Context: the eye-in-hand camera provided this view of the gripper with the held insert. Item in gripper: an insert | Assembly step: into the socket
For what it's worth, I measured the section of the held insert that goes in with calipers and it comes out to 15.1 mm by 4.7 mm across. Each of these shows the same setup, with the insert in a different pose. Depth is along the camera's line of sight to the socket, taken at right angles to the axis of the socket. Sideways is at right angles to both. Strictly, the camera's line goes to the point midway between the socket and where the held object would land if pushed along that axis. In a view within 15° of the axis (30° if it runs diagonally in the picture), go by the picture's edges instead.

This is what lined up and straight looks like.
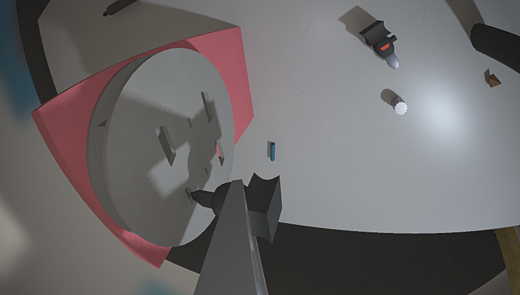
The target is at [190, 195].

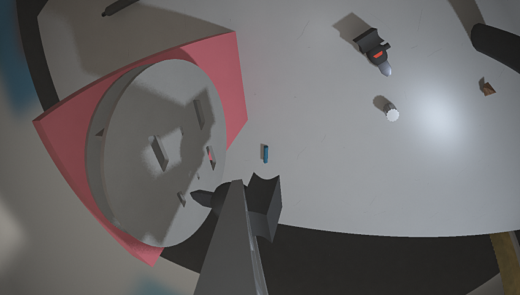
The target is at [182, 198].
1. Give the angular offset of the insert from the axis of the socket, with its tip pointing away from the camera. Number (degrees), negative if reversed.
1
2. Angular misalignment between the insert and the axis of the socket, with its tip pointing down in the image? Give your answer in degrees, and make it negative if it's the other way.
1
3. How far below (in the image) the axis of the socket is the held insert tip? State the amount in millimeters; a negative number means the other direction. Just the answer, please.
-4.2
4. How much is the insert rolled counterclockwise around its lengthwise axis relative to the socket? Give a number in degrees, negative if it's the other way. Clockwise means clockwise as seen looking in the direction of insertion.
2
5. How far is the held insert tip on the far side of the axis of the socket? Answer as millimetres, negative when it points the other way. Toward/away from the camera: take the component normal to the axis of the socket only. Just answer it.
-5.3
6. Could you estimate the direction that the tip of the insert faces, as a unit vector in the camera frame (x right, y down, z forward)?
[-0.95, -0.07, 0.30]
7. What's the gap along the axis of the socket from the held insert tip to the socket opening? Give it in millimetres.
11.4 mm

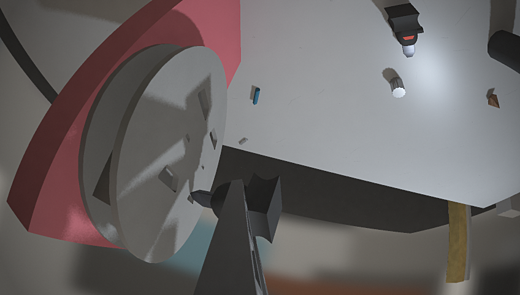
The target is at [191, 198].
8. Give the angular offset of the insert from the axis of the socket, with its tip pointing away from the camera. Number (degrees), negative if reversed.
16
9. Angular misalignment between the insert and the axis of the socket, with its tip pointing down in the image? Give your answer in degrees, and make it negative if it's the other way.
4
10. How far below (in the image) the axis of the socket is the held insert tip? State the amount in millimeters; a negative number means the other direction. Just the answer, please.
-2.2
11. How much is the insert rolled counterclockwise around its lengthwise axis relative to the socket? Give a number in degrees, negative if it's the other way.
-24
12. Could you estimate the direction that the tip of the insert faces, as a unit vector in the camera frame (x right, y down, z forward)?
[-0.95, -0.07, 0.30]
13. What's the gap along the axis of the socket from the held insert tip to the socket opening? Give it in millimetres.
1.1 mm

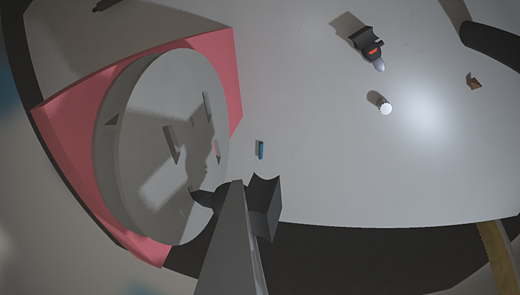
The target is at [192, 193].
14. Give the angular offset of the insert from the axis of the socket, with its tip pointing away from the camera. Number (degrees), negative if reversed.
5
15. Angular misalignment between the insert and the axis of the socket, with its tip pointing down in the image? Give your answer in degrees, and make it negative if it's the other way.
-2
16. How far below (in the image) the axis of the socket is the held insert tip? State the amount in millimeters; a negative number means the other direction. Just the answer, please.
1.5
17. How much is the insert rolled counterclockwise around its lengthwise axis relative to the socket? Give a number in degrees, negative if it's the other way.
0
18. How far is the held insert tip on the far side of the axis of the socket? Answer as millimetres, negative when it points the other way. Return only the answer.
-2.6
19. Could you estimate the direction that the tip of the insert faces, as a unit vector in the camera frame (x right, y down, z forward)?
[-0.95, -0.07, 0.30]
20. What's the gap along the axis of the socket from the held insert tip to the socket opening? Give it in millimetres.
1.4 mm

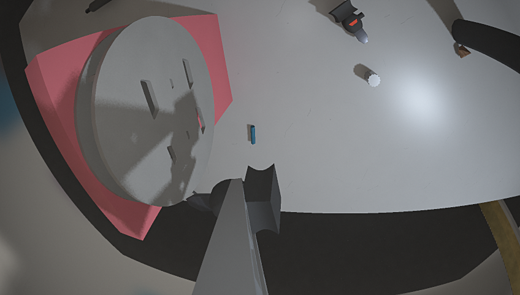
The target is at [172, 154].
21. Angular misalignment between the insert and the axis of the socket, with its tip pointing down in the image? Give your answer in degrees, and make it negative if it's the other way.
6
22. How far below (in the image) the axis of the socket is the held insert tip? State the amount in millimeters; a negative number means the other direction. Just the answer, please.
31.4
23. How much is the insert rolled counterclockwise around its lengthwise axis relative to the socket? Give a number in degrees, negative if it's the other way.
0
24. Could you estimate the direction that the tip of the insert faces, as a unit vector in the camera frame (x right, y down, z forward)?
[-0.97, 0.10, 0.21]
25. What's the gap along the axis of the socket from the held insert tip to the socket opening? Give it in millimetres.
14.5 mm

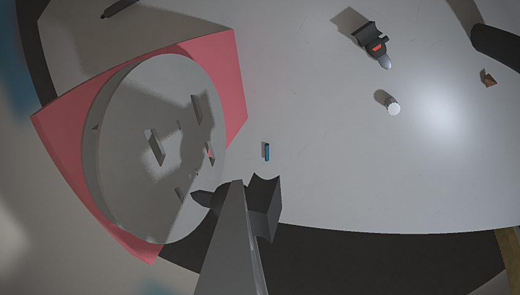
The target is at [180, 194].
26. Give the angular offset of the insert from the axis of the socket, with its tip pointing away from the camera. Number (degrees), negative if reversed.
0
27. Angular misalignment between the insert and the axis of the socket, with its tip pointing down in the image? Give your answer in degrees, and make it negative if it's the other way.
0
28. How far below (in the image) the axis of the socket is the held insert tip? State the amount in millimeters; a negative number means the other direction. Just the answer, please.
-1.2
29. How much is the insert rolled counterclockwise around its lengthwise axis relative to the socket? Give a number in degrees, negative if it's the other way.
0
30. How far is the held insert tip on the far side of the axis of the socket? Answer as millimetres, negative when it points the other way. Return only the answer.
-1.4
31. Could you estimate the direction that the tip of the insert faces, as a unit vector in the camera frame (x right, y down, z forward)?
[-0.95, -0.07, 0.30]
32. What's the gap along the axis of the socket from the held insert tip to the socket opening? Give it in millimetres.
11.5 mm

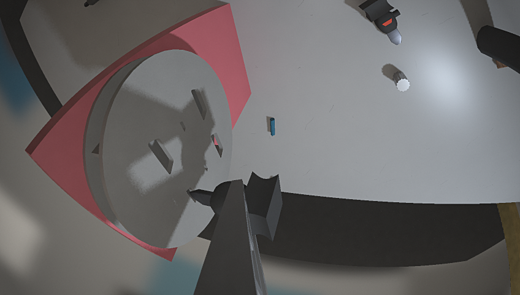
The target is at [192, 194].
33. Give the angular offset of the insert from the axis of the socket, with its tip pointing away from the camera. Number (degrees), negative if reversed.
0
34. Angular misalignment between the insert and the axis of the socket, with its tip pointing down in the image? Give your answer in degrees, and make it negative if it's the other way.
0
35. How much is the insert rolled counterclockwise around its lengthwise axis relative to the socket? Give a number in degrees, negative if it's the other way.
-4
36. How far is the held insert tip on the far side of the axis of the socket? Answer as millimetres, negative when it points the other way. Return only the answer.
-6.0
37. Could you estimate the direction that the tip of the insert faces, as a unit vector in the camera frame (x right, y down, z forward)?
[-0.95, -0.07, 0.30]
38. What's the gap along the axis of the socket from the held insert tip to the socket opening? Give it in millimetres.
3.3 mm

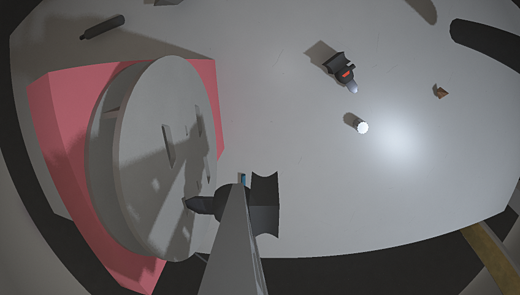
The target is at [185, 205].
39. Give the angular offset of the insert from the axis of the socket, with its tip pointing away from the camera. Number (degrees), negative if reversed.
-2
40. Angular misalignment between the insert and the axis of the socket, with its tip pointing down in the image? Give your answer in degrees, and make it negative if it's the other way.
0
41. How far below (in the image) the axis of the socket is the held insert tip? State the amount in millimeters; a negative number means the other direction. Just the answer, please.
-1.6
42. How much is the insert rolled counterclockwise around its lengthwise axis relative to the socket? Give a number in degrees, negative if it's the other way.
9
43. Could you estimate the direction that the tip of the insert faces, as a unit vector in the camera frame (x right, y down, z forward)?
[-1.00, 0.02, 0.05]
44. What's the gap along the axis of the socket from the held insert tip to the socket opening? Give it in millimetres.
0.2 mm
